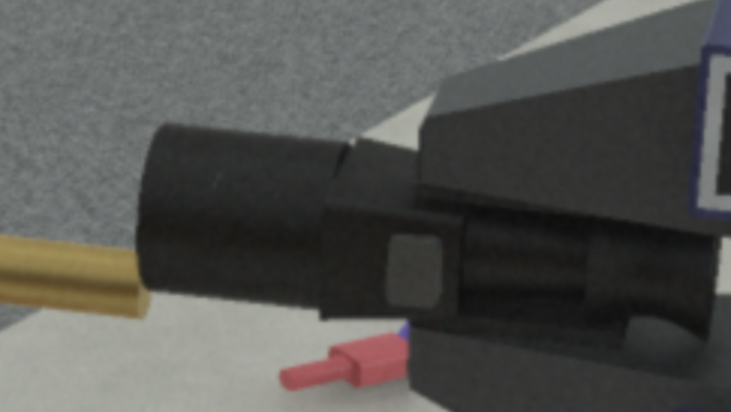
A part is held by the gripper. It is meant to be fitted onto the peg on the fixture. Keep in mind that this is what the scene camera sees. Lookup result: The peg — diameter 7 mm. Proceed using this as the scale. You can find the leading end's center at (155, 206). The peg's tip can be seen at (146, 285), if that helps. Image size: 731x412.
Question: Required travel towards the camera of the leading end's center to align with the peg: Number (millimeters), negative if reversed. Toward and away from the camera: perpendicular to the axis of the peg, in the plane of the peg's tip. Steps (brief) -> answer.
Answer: Leading end at (155, 206), peg at (146, 285)
Gap along the axis ≈ 0.5 mm
Pushed straight on, it lands at (150, 206)
Its miss has a component of 3.9 px closer to the camera
Scale that way ≈ 2.12 px/mm
Offset = 3.9 / 2.12 = 1.8 mm
So: -1.8
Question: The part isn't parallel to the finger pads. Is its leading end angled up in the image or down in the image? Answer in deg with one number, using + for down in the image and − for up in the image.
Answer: 0
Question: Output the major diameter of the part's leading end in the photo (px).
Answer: 170 px
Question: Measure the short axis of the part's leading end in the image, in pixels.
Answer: 36 px
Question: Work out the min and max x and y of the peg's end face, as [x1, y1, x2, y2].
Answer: [137, 251, 154, 320]
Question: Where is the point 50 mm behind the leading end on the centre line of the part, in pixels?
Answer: (647, 260)
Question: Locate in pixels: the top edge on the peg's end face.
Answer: (149, 251)
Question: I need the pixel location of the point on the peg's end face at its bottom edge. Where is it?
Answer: (142, 320)
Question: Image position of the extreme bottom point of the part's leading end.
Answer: (146, 291)
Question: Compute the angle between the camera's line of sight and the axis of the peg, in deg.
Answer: 78°
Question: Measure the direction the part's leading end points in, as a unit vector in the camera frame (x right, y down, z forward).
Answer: [-0.98, -0.12, 0.13]
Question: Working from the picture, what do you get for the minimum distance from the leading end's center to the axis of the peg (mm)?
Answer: 8.2 mm
